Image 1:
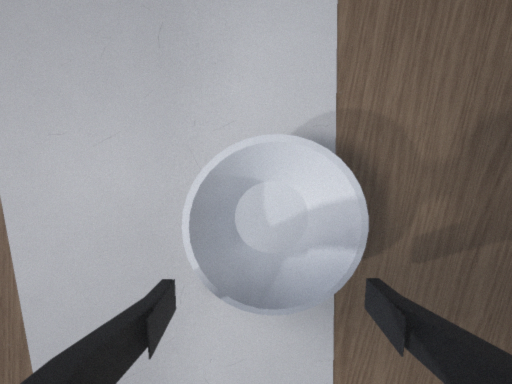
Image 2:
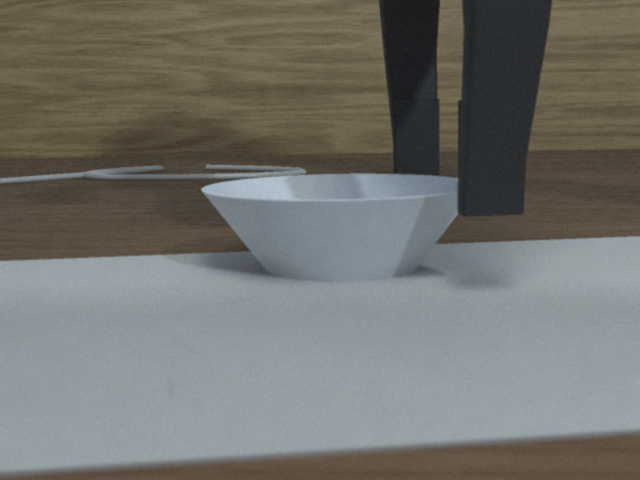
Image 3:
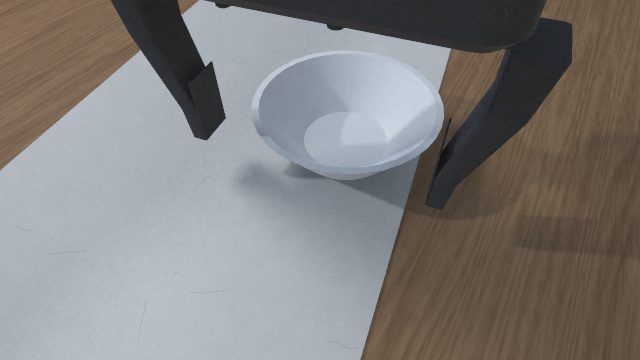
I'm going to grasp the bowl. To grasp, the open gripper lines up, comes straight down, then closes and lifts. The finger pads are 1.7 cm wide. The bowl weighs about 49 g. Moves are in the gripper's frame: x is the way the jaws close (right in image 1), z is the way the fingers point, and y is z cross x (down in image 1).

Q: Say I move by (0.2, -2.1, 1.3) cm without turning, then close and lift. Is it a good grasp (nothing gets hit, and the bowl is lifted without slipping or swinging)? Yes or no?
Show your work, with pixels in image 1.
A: Open fingertips: (184, 248) and (360, 247)
Their height above the table: 1.2 cm
Way in: clear.
The fingers overlap it by 1.6 cm from their tips.
Width at the pads: 9.0 cm
Once gripped, the pads press on it about 10° from head-on.
Weight: about 49 g
Center of mass: (272, 221), 1.6 cm horizontally from the middle of where it's gripped
The pads can hold that.
Answer: Yes

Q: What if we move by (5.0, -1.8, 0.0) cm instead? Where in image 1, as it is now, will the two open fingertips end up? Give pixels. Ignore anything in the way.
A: (269, 262) and (460, 261)

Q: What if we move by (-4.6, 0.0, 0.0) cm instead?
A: (89, 294) and (280, 293)

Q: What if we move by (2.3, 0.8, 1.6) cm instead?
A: (222, 290) and (388, 289)

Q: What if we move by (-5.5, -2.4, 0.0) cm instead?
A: (66, 251) and (263, 250)

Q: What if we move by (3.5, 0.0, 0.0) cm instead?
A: (241, 293) and (429, 292)
